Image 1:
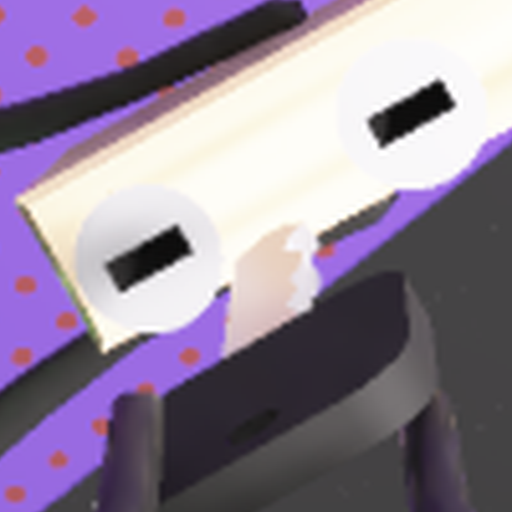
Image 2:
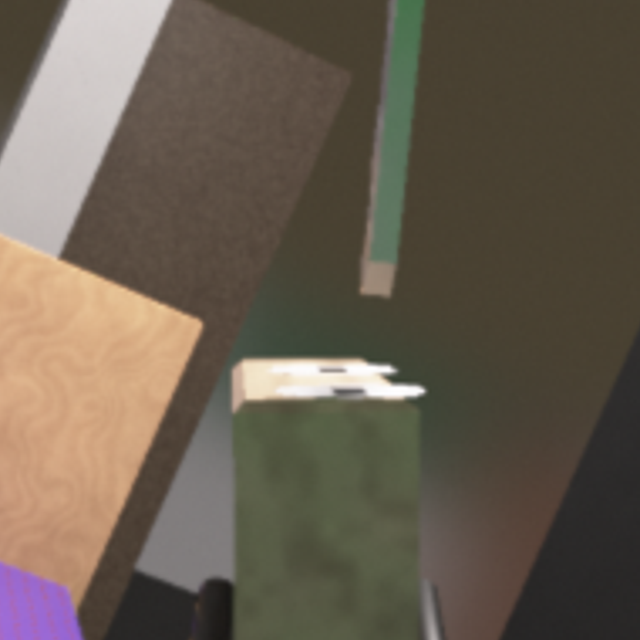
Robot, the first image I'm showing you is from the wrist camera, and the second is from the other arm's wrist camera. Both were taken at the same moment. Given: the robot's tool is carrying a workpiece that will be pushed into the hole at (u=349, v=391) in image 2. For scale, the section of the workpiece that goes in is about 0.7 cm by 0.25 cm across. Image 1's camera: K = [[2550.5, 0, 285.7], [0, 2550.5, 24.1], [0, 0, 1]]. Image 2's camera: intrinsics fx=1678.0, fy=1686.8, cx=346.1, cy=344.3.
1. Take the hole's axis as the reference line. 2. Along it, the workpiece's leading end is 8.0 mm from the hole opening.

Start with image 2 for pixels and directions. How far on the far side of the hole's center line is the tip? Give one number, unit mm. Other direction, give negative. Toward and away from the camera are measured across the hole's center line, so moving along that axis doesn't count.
12.1
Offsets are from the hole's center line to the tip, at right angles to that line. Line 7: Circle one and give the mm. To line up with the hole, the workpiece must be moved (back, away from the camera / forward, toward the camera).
Forward, toward the camera, 12.1 mm
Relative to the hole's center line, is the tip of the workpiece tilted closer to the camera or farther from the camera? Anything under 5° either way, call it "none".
none
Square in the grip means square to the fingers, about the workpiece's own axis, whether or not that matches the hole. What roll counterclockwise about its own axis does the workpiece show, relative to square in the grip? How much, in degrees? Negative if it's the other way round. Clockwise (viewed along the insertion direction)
30
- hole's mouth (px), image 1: [148, 258]
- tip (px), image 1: [279, 242]
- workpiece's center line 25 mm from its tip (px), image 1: [273, 335]
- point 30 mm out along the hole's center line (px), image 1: [97, 335]
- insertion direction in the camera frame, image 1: [0.07, -0.10, 0.99]
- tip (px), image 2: [375, 294]
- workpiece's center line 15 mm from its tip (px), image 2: [392, 133]
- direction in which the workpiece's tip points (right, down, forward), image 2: [-0.10, 0.99, 0.04]
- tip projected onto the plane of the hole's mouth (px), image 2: [375, 380]
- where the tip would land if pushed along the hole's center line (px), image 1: [287, 225]
